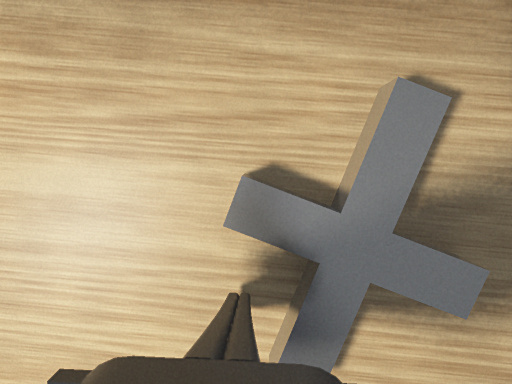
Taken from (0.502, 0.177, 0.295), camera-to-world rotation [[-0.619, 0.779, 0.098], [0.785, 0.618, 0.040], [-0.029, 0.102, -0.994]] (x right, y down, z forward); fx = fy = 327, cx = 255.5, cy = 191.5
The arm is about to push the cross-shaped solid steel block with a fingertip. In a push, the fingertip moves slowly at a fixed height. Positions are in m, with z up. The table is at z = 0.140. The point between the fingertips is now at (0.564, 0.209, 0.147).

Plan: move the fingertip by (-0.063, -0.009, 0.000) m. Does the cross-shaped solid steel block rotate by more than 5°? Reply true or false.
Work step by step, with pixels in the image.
The push goes from (238, 304) to (307, 188).
In the image, it goes mostly up.
The center of mass is at (349, 242).
The push's line passes left of the center of mass.
Pushing up, left of the center of mass, turns it clockwise.
Answer: true

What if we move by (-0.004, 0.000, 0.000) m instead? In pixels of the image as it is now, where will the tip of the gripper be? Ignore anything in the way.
(244, 297)
